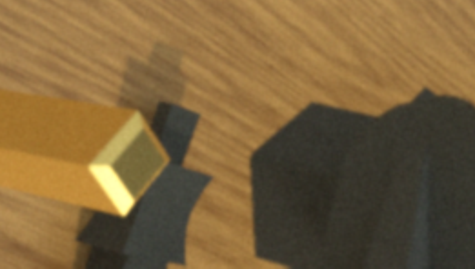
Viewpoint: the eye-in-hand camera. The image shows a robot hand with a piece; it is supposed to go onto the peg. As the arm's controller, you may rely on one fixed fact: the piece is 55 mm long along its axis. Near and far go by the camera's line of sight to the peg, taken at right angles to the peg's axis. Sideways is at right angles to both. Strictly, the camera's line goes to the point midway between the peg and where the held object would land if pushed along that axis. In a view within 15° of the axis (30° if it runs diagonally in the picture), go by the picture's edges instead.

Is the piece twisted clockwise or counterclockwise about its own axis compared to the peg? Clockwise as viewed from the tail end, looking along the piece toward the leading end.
Clockwise
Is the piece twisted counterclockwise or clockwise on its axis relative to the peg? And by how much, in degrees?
Clockwise, 21°
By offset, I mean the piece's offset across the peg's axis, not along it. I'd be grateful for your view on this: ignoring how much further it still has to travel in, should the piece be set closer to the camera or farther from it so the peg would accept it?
closer
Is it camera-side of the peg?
No.
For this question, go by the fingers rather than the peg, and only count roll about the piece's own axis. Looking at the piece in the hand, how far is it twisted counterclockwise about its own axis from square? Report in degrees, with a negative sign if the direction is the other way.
-21
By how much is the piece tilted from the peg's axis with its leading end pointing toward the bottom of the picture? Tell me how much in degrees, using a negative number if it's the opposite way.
-3
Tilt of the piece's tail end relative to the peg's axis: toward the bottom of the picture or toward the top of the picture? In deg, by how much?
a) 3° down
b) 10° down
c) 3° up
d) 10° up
a
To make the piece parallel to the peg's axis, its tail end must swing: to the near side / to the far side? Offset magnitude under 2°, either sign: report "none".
Near side
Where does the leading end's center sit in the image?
(284,176)
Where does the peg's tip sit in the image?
(138,164)
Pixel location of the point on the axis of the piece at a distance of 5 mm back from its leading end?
(317,185)
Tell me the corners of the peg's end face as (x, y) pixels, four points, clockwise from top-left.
(143,127), (165,161), (133,201), (109,166)
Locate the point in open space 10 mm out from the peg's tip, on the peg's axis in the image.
(195,175)
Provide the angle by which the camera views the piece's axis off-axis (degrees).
61°
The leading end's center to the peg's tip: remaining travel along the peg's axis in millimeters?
12.1 mm
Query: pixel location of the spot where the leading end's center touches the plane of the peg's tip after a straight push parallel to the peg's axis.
(217,164)
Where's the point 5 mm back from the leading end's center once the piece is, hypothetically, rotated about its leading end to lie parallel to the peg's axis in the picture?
(314,182)
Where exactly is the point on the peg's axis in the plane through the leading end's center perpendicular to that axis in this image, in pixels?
(207,177)
